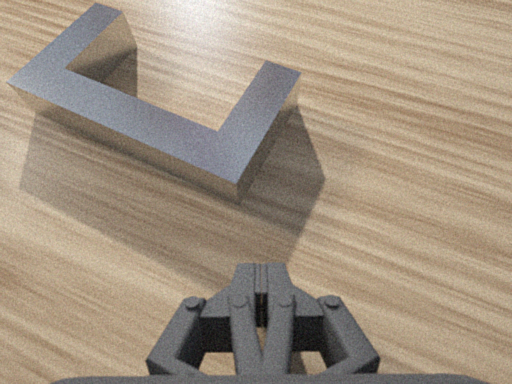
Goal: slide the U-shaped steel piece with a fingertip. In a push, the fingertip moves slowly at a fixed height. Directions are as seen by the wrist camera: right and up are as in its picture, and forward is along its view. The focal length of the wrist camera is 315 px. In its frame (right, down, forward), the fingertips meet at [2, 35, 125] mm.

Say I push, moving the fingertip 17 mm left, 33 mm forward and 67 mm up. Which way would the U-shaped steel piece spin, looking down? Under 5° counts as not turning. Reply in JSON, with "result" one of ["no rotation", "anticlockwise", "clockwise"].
{"result": "anticlockwise"}

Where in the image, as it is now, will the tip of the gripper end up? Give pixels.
[225, 128]

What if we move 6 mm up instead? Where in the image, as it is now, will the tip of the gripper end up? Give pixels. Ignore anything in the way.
[261, 264]

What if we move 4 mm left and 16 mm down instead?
[250, 320]
